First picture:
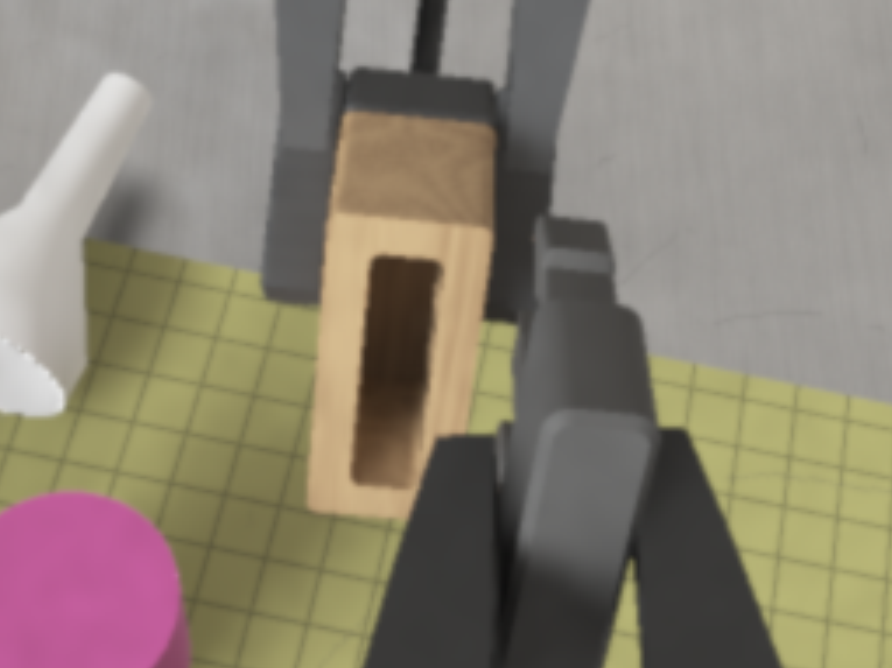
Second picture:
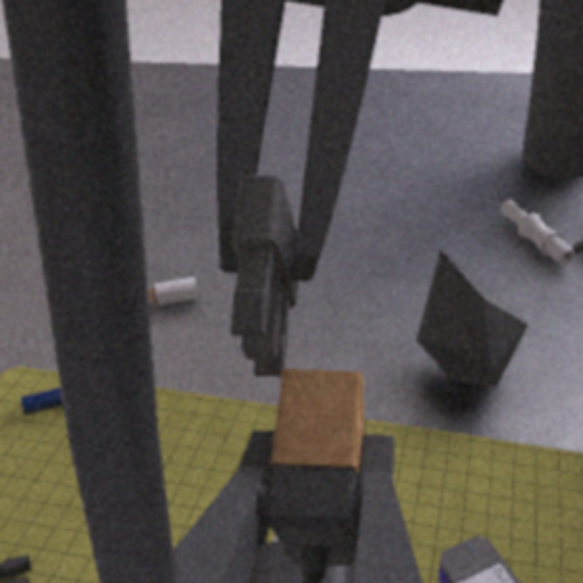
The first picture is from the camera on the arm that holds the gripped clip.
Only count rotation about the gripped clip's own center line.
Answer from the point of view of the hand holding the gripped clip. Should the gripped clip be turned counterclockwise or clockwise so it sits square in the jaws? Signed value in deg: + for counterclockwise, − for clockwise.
11.4
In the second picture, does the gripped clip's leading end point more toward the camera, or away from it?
toward
